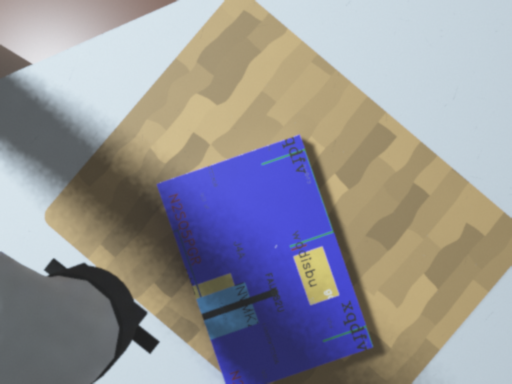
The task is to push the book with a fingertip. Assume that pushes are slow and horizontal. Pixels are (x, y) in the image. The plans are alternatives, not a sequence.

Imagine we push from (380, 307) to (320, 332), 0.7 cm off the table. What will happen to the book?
It slides, and turns clockwise by about 20° (seen from above).

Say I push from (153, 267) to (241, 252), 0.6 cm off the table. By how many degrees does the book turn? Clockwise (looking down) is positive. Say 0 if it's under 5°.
7

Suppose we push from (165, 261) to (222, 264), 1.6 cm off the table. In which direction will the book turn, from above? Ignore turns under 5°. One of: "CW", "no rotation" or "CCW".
no rotation
